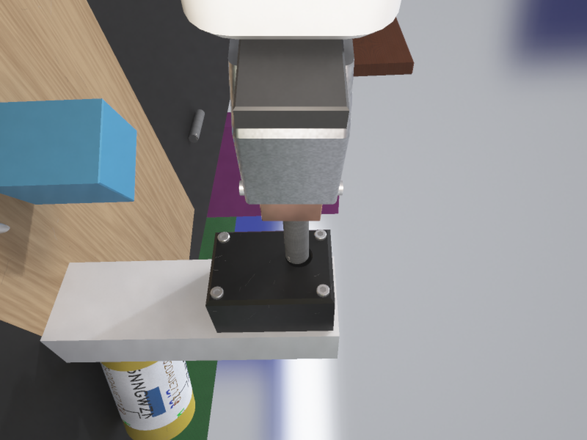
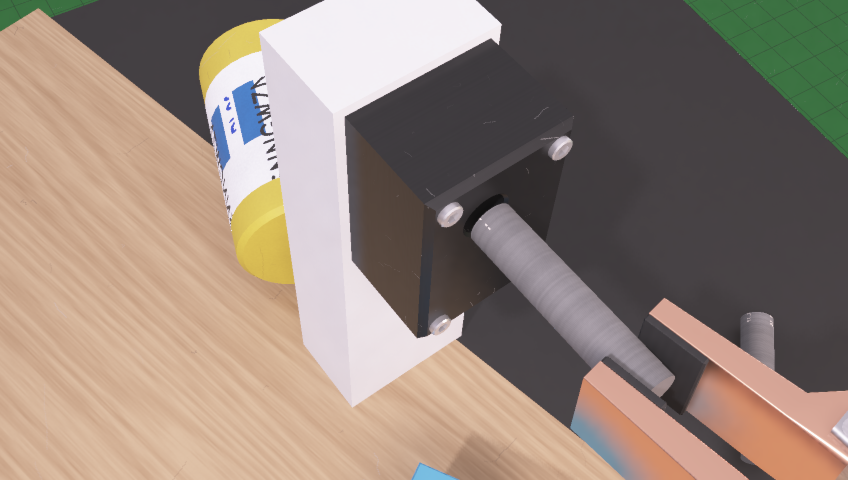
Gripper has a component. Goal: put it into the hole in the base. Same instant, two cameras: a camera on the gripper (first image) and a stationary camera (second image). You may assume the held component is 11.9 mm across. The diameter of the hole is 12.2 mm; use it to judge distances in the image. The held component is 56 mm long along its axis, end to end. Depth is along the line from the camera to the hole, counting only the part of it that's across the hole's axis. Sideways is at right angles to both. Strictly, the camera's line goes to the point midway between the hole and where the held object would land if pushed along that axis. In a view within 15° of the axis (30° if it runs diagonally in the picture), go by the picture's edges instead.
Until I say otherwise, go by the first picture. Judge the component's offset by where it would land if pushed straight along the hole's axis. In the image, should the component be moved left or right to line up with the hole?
Right

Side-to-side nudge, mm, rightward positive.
0.8 mm

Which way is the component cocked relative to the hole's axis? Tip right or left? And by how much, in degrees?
1° left

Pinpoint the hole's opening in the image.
(298, 255)

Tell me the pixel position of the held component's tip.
(297, 254)

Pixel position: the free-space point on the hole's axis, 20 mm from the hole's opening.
(297, 232)

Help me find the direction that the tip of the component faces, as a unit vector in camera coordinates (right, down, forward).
[0.03, 0.62, 0.78]

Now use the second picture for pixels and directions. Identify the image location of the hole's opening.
(486, 215)

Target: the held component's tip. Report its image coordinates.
(490, 222)

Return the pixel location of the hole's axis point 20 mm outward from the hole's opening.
(541, 273)

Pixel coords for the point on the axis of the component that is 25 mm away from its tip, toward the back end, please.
(559, 295)

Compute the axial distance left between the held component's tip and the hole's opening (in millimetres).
1.7

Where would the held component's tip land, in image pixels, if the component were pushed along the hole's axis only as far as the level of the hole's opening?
(485, 217)

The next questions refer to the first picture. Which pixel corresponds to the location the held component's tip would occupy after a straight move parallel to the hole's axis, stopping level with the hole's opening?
(297, 255)
